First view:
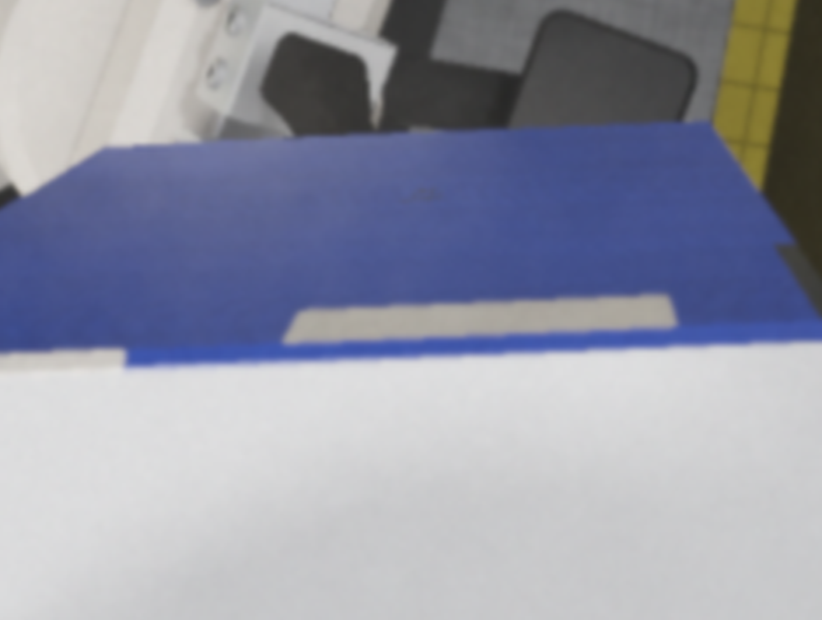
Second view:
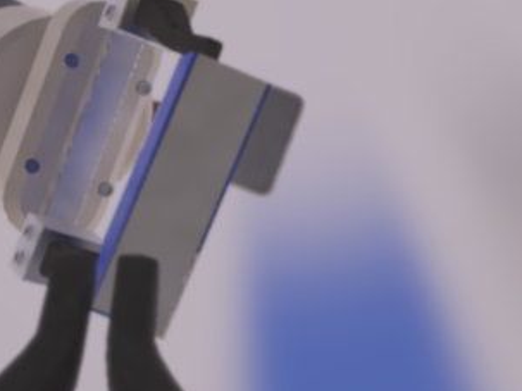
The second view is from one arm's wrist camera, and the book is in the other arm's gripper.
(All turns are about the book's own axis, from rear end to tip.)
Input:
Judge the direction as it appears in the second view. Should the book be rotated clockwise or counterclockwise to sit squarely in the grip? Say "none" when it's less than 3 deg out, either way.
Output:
none

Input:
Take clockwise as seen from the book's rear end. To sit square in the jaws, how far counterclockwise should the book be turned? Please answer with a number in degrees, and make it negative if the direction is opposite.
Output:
-2

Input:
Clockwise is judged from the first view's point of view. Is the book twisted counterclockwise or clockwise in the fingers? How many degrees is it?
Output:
Counterclockwise, 2 deg
